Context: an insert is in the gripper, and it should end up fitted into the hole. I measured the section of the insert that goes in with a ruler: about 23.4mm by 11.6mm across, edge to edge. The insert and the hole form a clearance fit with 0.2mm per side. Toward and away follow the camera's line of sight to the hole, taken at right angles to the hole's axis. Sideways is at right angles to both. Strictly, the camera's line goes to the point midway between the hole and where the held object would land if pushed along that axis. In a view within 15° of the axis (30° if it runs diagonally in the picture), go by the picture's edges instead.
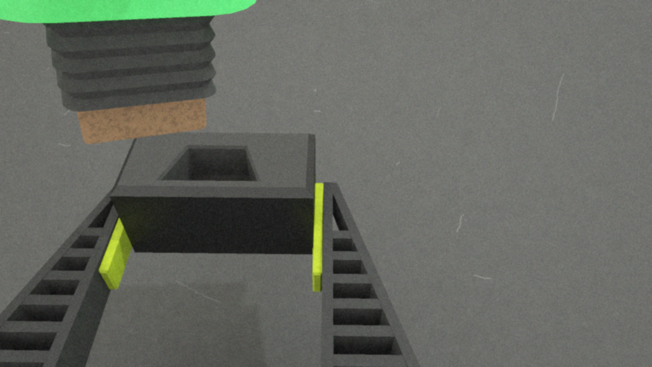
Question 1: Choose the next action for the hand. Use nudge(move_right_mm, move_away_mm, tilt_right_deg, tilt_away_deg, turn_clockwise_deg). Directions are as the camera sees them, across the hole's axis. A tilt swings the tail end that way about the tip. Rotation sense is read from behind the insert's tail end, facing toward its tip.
nudge(12.5, 7.4, -8, -2, 24)
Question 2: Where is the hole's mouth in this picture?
(212, 162)
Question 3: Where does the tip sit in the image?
(143, 121)
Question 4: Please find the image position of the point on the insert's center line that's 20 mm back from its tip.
(131, 29)
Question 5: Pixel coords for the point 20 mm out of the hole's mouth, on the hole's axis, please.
(198, 97)
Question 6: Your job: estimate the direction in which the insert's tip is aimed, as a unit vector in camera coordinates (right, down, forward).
[-0.12, 0.74, 0.66]
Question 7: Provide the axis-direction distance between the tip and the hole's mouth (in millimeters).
22 mm
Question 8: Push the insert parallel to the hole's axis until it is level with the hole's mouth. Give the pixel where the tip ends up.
(167, 194)
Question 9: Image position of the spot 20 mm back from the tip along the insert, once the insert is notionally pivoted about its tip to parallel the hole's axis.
(115, 32)
